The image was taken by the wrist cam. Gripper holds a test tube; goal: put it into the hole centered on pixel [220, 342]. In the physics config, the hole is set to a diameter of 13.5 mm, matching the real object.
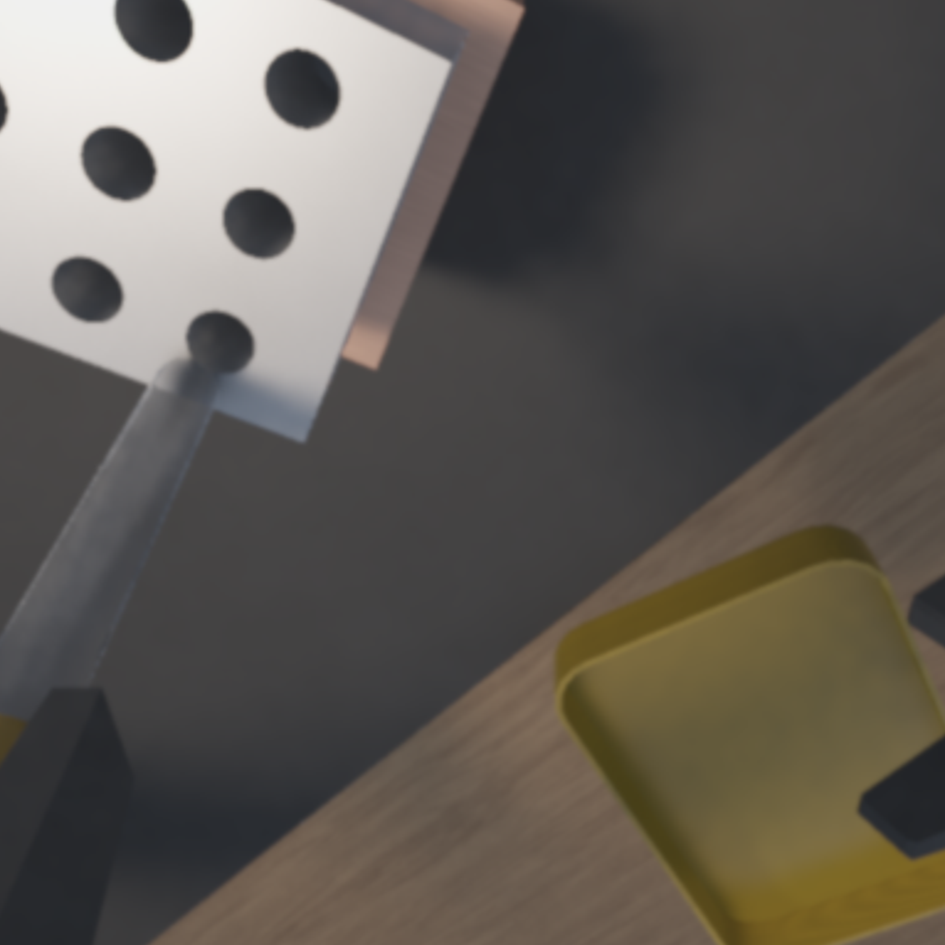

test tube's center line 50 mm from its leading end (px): (108, 538)
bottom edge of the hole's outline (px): (226, 374)
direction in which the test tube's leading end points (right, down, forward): [-0.07, -0.55, 0.83]
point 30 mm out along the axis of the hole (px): (171, 408)
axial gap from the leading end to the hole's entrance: 1.6 mm
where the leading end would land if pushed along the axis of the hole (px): (191, 381)

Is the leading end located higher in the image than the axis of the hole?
no

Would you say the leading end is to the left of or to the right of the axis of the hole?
left

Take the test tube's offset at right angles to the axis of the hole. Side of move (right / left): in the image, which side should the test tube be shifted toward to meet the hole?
Right

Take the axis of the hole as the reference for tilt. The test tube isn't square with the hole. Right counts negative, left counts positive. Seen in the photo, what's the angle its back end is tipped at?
-2°

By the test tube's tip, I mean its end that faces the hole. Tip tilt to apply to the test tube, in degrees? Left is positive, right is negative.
-2°

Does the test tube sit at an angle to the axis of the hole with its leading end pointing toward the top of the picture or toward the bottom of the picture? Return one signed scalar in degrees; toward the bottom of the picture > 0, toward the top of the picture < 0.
-4

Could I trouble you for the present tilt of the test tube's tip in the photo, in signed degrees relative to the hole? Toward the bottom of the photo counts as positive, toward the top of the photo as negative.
-4°
